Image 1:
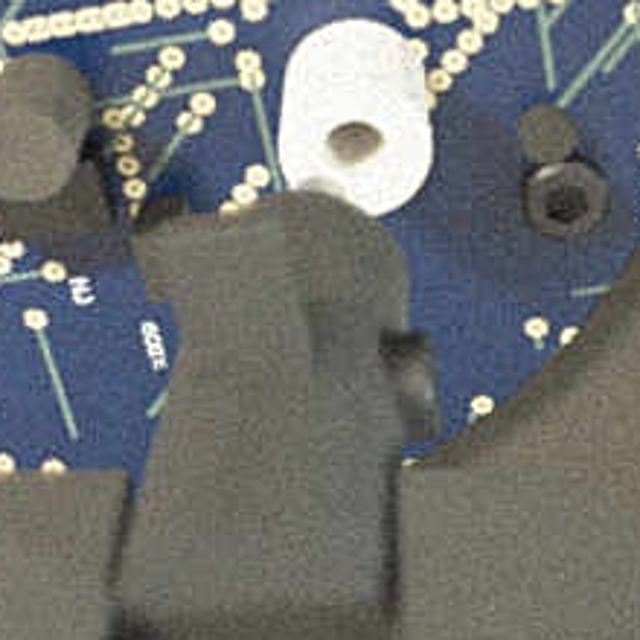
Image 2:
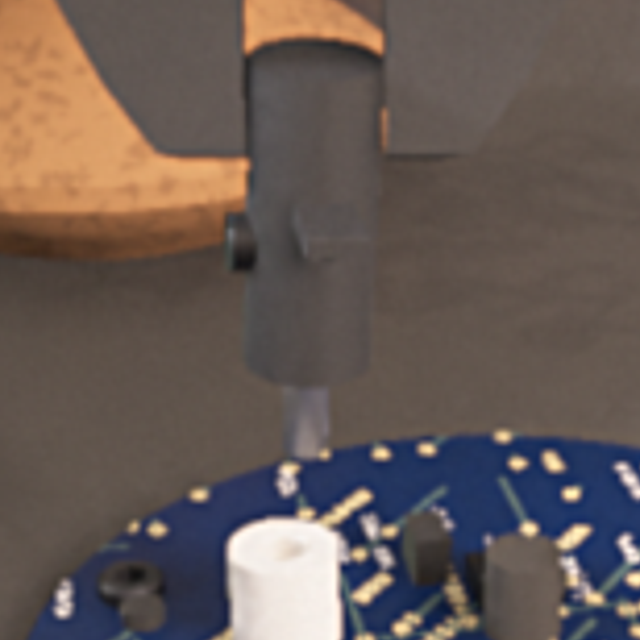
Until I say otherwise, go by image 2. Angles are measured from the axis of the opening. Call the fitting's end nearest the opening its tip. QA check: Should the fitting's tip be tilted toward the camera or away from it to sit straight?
The tip should be tilted 2.3° toward the camera.

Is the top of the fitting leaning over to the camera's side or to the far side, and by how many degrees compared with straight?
To the camera's side, 2.3 degrees.

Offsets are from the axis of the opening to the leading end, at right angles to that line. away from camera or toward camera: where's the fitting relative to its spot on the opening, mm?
toward camera, 3 mm

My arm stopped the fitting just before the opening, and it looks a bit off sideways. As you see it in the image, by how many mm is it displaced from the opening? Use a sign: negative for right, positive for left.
-2 mm

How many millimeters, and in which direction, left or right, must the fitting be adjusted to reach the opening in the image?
2 mm, left

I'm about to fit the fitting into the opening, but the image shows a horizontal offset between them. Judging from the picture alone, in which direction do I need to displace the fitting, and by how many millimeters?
Left, 2 mm.

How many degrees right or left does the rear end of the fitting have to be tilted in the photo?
2.3° left.

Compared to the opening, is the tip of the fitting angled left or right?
Left.

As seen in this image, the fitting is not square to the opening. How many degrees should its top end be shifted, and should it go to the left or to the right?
2.3 degrees, to the left
